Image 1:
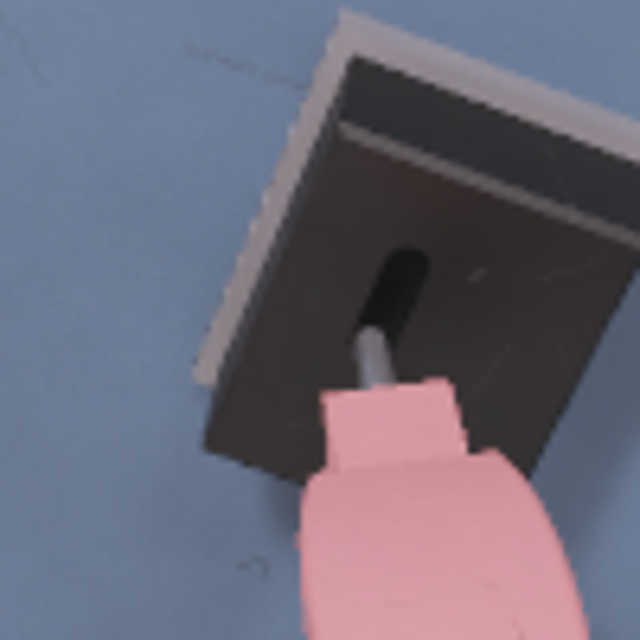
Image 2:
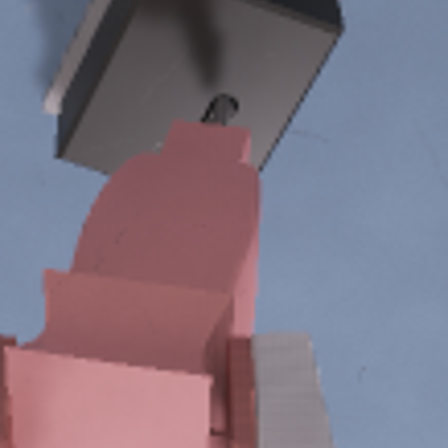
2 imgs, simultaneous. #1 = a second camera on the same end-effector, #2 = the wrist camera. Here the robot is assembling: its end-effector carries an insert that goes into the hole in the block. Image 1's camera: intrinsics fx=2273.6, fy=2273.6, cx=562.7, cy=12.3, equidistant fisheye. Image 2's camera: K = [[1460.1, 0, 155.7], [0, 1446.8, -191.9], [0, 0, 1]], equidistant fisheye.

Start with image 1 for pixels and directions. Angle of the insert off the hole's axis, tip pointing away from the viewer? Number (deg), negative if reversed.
-4.0

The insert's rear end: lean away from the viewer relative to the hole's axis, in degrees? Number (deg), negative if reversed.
4.0

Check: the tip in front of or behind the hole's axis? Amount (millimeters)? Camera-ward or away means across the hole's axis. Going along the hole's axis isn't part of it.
4 mm behind

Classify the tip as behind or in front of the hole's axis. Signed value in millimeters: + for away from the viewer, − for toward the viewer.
4

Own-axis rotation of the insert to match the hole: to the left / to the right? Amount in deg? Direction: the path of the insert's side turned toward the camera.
23.2 degrees right

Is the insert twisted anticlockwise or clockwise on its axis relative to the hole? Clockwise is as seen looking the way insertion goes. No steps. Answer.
anticlockwise
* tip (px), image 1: [371, 375]
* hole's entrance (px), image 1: [389, 305]
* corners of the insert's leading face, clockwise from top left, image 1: [355, 330], [383, 326], [387, 419], [360, 422]
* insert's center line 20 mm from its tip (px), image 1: [406, 528]
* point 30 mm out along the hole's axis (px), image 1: [363, 506]
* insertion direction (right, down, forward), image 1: [0.00, -0.40, 0.92]
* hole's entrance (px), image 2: [211, 127]
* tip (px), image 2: [223, 129]
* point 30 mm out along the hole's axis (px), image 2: [219, 264]
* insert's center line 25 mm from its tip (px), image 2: [189, 227]
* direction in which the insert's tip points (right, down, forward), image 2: [0.21, -0.30, 0.93]
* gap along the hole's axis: 6 mm
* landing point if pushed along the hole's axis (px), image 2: [221, 106]
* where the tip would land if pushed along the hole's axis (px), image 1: [376, 341]

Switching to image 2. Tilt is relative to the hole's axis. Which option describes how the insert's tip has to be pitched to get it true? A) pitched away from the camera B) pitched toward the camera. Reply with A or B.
B

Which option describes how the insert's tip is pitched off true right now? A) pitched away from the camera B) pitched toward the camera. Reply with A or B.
A
